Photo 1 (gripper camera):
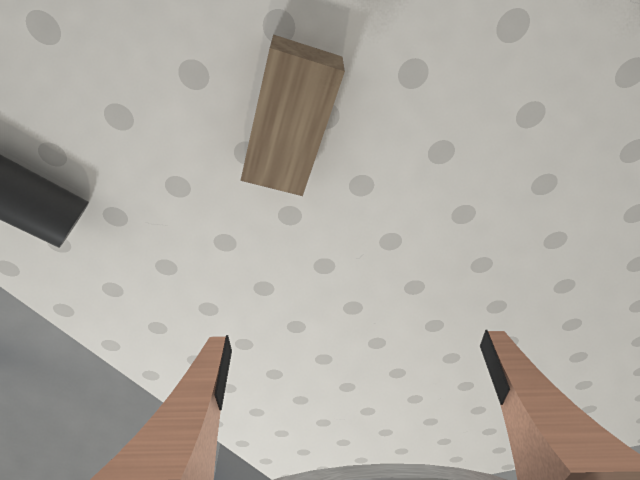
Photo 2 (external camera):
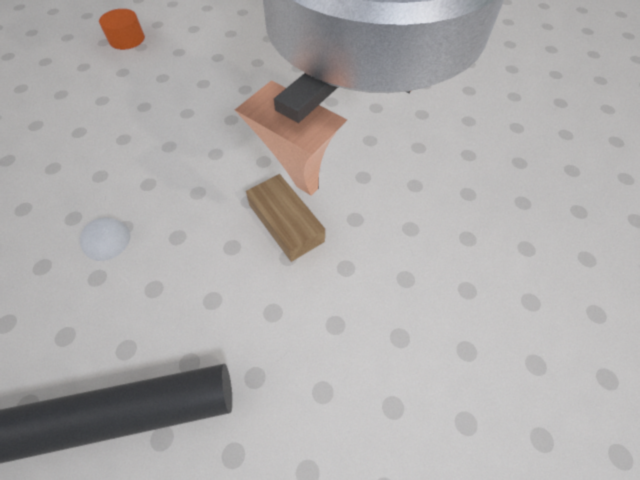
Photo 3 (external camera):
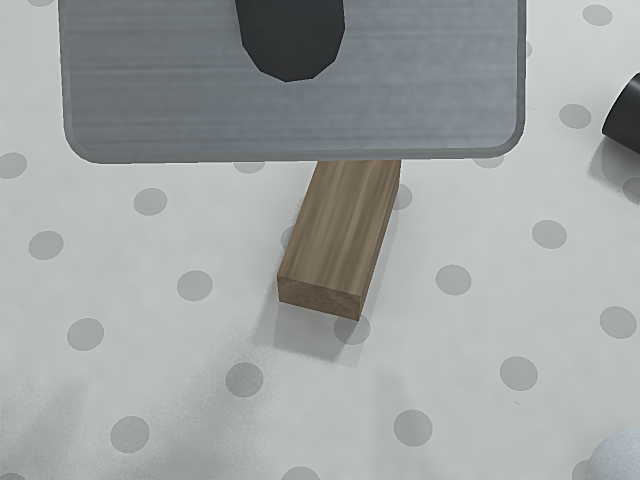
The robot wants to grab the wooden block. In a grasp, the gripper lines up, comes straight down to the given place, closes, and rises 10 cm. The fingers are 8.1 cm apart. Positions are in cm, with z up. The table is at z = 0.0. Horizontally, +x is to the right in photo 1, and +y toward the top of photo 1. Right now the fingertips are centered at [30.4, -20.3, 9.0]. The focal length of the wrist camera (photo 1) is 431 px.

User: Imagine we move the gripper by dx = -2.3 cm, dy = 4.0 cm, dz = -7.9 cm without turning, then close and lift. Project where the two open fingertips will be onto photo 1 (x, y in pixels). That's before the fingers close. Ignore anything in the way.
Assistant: [190, 122] and [390, 117]

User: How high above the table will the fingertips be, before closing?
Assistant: 1.1 cm

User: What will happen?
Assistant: It's held firmly, and lifts cleanly.

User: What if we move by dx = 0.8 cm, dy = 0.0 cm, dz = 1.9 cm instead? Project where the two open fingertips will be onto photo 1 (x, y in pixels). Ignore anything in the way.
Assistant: [246, 397] and [528, 392]

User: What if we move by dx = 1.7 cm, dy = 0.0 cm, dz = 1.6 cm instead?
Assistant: [281, 387] and [557, 381]

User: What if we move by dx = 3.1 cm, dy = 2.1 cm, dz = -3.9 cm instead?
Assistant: [325, 216] and [550, 211]

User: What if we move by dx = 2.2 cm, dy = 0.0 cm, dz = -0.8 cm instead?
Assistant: [299, 323] and [540, 318]
